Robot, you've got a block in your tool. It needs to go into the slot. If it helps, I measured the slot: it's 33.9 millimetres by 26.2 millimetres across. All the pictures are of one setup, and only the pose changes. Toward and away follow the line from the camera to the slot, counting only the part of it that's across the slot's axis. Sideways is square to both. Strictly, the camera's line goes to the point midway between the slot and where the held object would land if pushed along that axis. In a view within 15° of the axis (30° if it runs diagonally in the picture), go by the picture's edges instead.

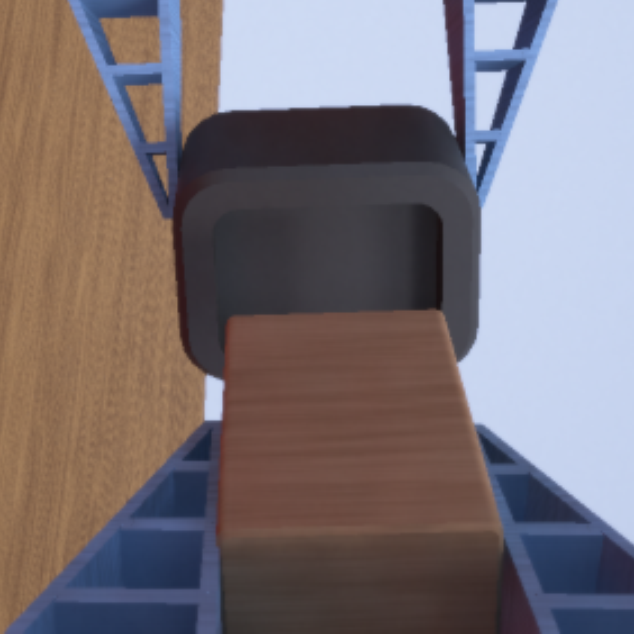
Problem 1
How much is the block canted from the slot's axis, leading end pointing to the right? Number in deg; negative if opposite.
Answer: 0
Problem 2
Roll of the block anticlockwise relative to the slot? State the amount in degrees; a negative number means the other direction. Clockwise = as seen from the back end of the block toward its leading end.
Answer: 0
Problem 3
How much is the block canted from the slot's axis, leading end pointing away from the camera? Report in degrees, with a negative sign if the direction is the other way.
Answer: 0
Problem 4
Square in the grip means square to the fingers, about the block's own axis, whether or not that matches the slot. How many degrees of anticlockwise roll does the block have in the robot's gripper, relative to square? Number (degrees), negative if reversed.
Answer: 3
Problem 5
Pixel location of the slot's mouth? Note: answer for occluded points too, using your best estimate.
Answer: (328, 285)

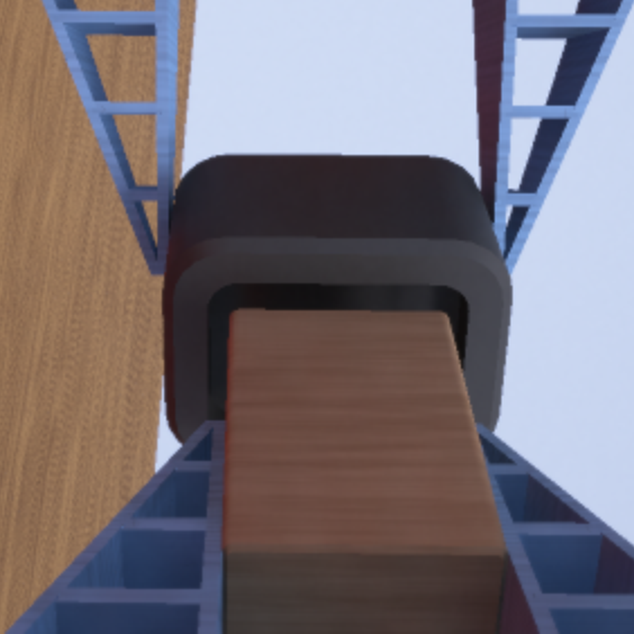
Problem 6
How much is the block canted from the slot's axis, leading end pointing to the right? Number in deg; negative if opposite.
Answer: 0
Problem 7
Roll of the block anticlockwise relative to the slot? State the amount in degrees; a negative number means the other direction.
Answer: 0
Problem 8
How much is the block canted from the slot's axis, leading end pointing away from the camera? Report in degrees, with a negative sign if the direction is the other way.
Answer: 0
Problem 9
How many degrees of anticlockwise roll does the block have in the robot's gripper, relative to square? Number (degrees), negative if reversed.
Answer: 0
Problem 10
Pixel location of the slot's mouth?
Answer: (335, 368)

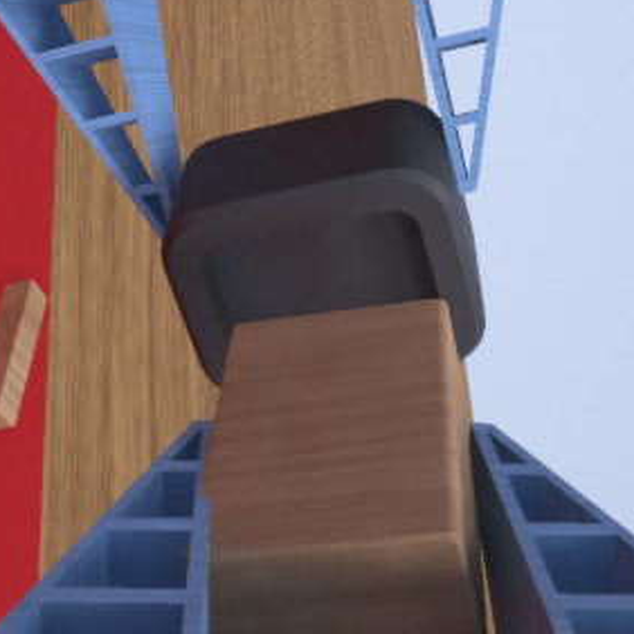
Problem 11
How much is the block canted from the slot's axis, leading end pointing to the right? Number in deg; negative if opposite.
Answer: 1
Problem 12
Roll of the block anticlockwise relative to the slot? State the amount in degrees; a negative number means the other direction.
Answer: -3
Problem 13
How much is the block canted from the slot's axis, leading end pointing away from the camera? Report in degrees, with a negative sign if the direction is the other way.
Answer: 1
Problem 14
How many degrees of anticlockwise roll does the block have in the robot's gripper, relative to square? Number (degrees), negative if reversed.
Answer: 14
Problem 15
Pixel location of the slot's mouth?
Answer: (324, 300)

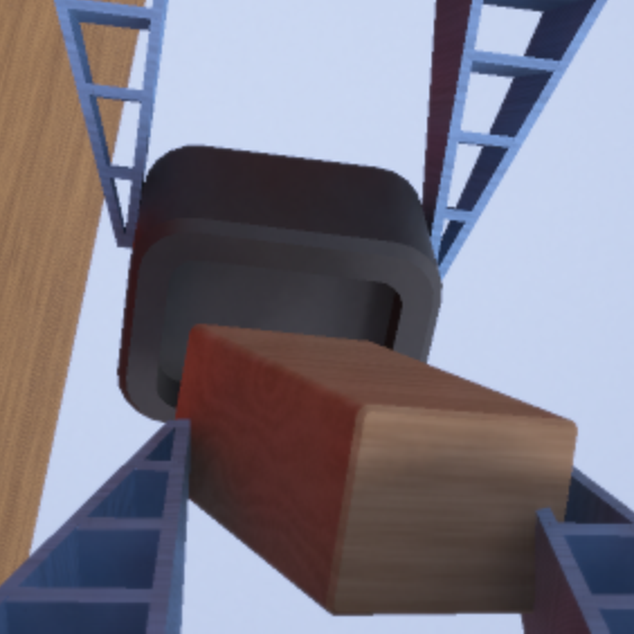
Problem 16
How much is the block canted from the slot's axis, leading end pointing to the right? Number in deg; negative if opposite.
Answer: -27
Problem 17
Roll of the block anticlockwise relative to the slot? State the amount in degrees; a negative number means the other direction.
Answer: -8
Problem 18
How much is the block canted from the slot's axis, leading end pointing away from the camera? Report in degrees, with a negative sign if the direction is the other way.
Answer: 21
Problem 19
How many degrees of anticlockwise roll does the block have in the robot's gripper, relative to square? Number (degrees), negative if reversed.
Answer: -10
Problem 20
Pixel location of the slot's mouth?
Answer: (276, 347)

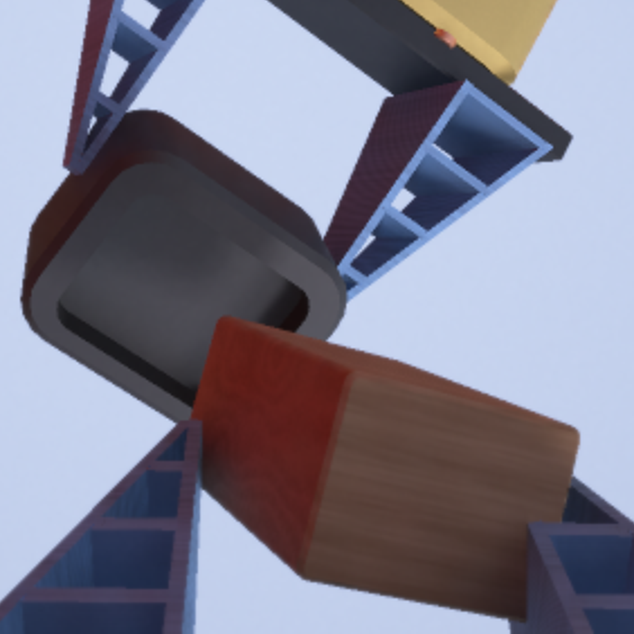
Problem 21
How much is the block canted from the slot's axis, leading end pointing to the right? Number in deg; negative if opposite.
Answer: -16
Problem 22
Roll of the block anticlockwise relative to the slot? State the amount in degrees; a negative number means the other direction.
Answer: 17
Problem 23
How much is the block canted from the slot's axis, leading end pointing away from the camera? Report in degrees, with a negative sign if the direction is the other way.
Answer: 13
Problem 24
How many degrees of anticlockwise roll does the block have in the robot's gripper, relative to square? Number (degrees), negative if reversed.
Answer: -16
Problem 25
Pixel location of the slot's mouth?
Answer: (184, 308)

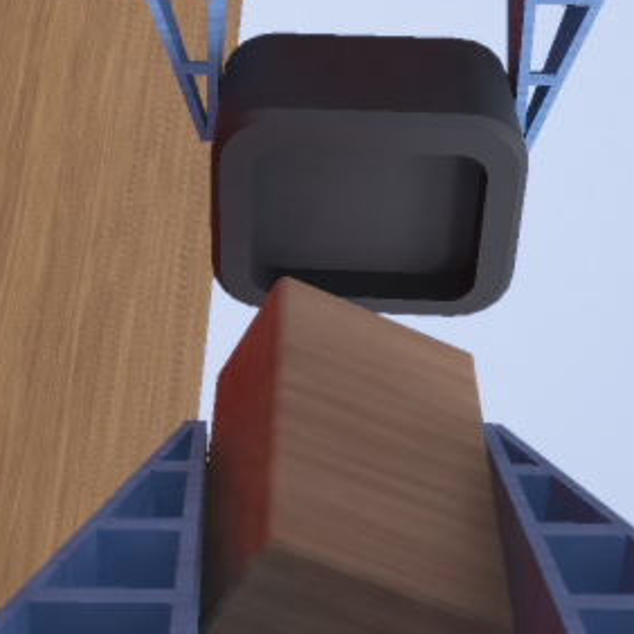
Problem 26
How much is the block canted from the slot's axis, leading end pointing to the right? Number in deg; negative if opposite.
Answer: 0
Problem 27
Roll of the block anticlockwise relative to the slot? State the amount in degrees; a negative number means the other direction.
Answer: -25
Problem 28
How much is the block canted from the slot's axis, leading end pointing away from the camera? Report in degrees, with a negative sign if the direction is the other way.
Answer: 0
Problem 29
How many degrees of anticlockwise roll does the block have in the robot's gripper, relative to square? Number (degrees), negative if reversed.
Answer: -25
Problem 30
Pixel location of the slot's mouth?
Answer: (365, 227)

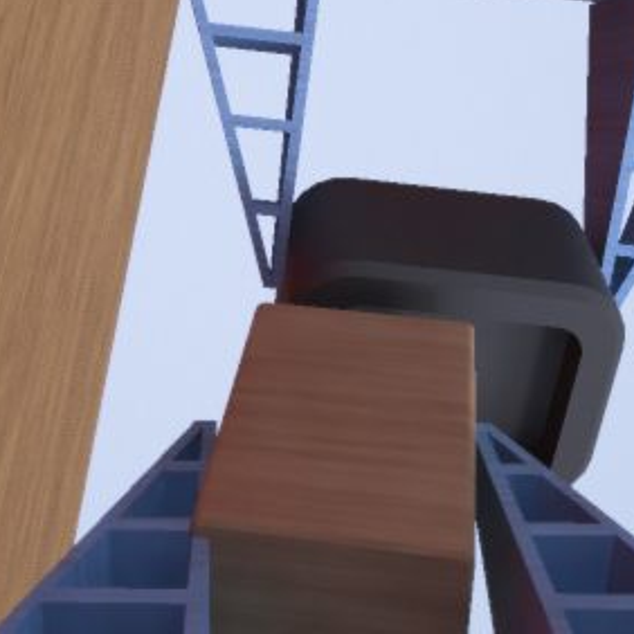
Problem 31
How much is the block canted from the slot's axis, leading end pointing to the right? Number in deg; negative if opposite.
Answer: 8
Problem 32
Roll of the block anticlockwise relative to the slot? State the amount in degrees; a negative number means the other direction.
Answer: 6
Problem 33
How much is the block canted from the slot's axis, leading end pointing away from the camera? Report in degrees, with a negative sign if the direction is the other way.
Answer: 2
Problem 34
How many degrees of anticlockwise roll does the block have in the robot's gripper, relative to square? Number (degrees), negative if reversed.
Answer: 0
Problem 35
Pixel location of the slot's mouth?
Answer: (444, 396)

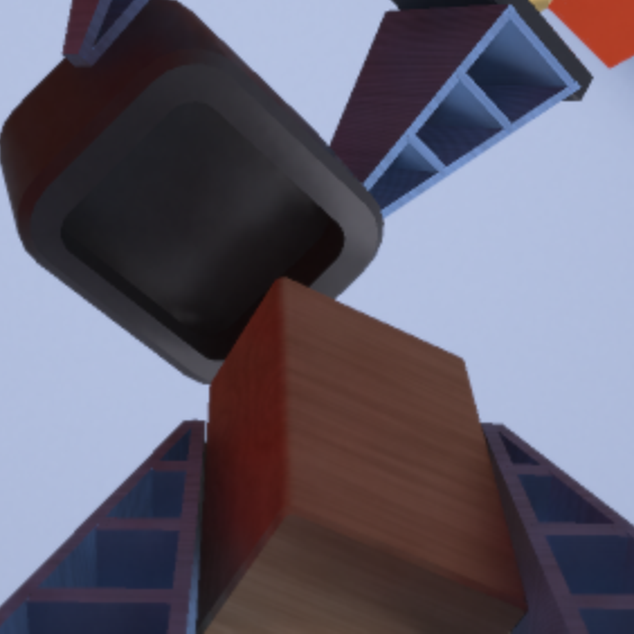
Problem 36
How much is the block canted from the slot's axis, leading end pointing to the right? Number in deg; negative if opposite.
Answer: 16
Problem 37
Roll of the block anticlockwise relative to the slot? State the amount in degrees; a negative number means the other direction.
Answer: 20
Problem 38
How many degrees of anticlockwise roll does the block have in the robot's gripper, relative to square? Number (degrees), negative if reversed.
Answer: -27
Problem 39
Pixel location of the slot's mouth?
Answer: (208, 237)
